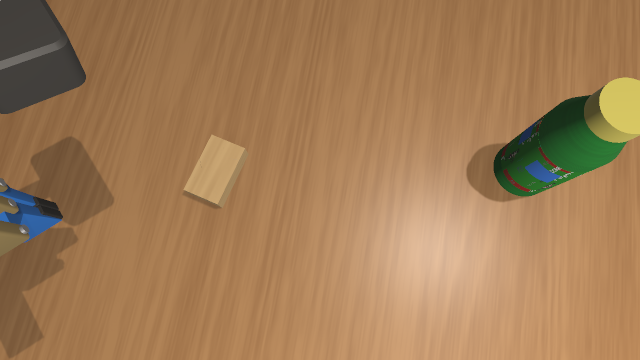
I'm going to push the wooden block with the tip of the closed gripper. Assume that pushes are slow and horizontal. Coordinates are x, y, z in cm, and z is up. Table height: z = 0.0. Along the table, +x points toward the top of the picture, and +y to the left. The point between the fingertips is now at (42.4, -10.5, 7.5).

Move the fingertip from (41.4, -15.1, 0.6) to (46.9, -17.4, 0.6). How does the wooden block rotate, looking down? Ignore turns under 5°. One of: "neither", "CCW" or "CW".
CW
